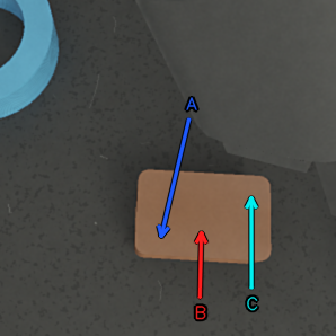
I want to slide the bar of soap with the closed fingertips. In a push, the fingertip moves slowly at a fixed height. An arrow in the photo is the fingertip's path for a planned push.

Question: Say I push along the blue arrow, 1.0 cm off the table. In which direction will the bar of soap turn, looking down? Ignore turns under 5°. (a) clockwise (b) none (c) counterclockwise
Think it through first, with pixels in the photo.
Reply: The push goes from (188, 119) to (161, 236).
In the photo, it goes mostly down.
The center of mass is at (199, 217).
The push's line passes left of the center of mass.
Pushing down, left of the center of mass, turns it counterclockwise.
Answer: c
